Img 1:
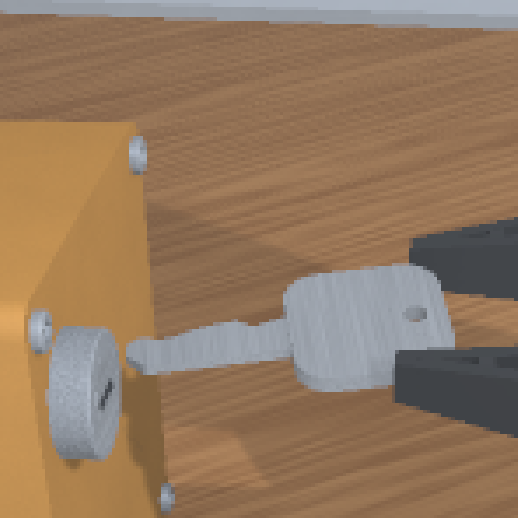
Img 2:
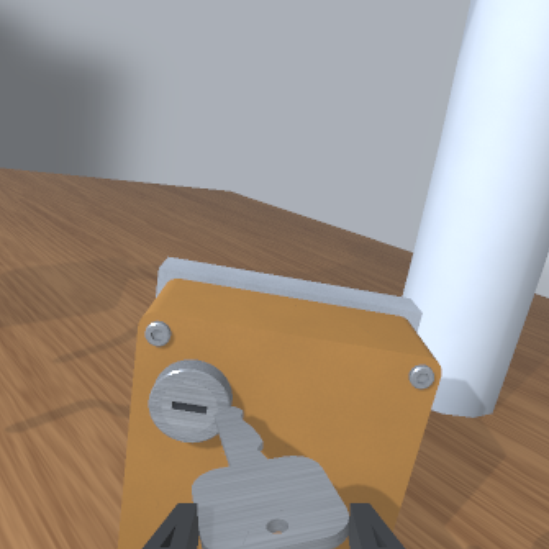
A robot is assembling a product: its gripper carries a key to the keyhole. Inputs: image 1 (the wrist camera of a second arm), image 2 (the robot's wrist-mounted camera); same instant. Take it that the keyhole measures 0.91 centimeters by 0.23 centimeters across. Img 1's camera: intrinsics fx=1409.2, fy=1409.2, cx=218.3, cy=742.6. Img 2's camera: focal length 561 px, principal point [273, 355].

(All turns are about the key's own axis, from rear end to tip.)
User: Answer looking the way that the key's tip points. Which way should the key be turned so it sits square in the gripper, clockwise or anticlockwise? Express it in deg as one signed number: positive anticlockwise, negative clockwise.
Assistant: -3
